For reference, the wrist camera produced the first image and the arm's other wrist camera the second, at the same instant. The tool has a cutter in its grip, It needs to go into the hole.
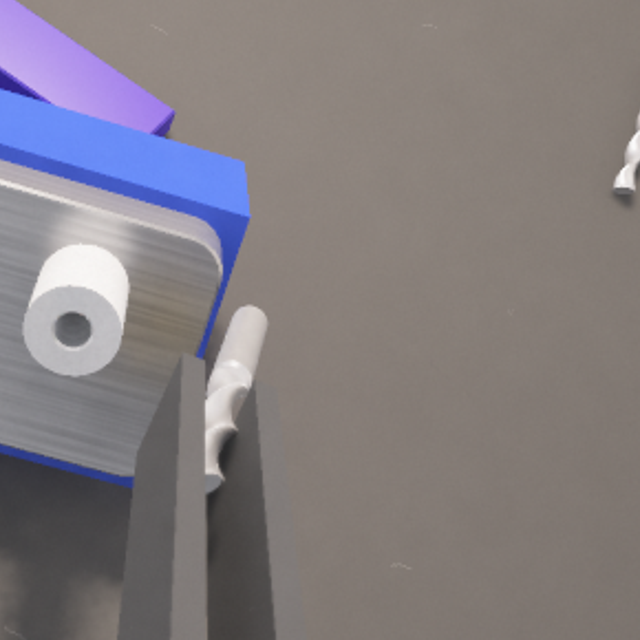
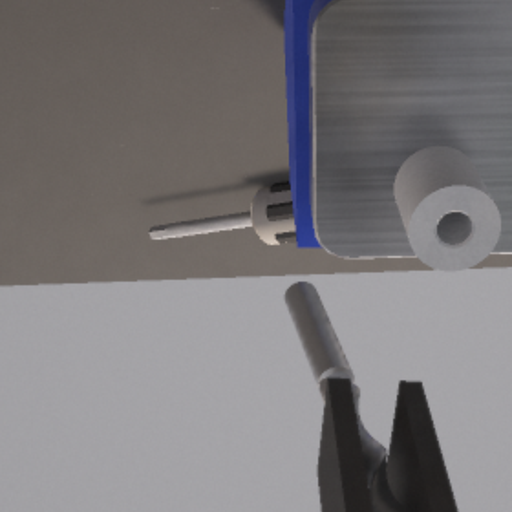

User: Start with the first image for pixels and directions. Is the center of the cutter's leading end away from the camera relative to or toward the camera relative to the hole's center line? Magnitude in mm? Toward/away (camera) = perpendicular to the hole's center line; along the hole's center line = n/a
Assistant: Toward, 5.0 mm
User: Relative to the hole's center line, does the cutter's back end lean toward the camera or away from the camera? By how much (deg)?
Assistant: Toward, 4.6°
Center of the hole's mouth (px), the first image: (72, 331)
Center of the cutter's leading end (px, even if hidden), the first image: (250, 322)
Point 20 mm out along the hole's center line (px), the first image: (59, 383)
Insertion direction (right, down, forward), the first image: [0.00, -0.35, 0.94]
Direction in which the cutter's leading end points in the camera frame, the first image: [0.13, -0.26, 0.96]
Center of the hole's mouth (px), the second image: (454, 229)
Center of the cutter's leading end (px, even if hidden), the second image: (300, 294)
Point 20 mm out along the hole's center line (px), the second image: (477, 280)
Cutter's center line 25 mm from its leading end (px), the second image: (332, 372)
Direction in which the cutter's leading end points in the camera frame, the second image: [-0.24, -0.53, 0.82]
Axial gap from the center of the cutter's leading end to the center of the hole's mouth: 1.7 mm
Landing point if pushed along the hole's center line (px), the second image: (299, 290)
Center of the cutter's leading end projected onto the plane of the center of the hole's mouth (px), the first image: (249, 318)
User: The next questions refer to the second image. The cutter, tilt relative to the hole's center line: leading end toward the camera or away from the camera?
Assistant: Toward
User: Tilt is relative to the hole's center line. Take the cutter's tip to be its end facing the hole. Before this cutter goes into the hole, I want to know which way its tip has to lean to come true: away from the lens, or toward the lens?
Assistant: Away from the lens
